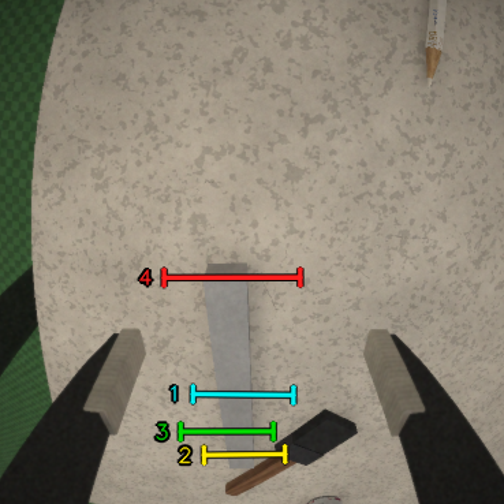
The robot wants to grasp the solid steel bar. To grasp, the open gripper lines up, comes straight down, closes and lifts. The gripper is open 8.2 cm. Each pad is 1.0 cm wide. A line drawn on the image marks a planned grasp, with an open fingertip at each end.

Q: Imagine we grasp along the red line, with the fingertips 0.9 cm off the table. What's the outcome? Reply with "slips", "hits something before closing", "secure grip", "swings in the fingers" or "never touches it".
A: swings in the fingers
